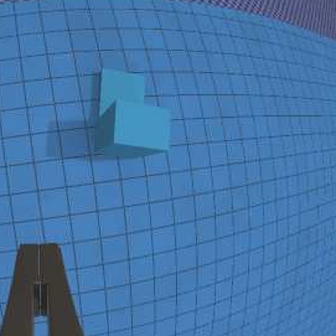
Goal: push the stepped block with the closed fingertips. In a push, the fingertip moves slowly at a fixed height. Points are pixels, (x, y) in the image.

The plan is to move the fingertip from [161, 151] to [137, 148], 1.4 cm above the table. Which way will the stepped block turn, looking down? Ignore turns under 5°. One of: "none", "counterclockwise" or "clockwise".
clockwise

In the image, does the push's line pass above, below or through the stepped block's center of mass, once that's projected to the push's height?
Below it

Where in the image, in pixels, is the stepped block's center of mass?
[126, 124]

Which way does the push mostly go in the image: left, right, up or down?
left
